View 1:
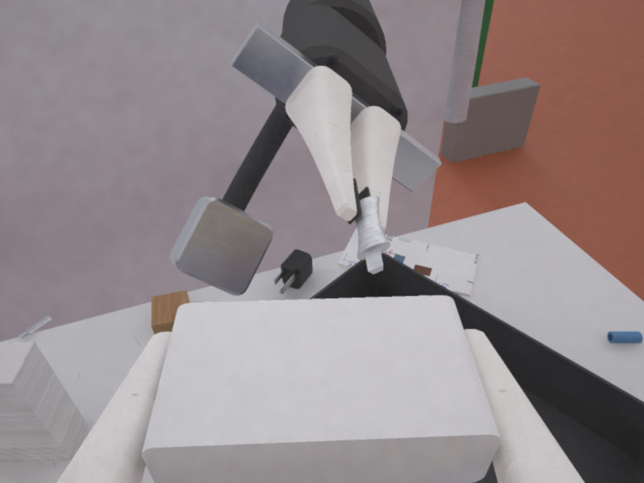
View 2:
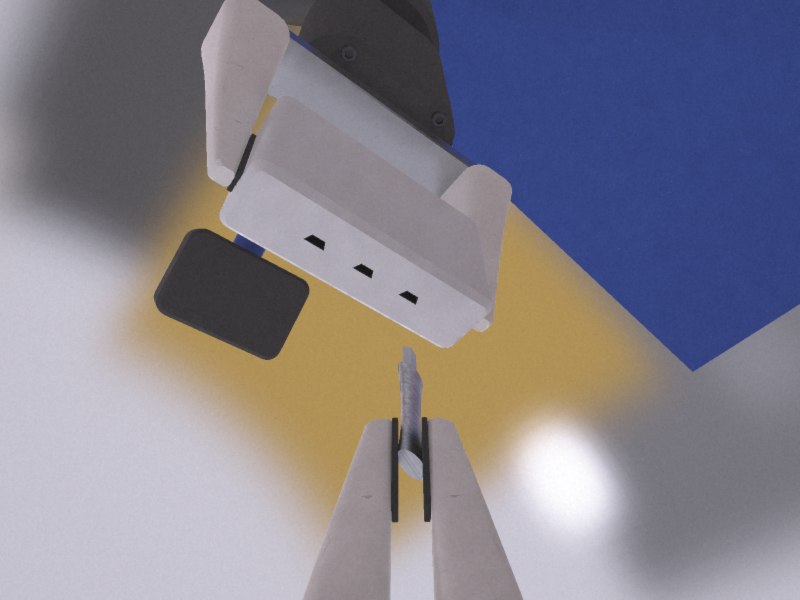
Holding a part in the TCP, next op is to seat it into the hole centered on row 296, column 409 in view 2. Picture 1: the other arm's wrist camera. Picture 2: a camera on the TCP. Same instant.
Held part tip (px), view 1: (376, 270)
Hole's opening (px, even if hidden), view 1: (370, 319)
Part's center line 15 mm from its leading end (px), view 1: (370, 233)
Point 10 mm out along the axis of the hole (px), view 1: (366, 289)
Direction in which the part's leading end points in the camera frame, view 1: [0.04, 0.64, -0.76]
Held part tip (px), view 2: (410, 352)
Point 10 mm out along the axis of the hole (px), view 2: (410, 326)
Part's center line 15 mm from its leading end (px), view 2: (410, 405)
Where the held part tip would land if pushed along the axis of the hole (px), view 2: (409, 313)
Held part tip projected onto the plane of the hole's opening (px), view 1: (383, 308)
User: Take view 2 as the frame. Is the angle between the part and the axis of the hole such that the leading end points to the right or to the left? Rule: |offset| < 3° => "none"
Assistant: none
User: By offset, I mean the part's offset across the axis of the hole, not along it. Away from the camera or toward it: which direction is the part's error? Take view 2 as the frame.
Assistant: Away from the camera.
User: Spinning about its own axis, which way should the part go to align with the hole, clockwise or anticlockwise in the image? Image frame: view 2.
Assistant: It should go anticlockwise.
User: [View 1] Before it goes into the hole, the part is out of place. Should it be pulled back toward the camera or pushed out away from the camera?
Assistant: Pushed out
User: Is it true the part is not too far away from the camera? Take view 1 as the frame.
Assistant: Yes
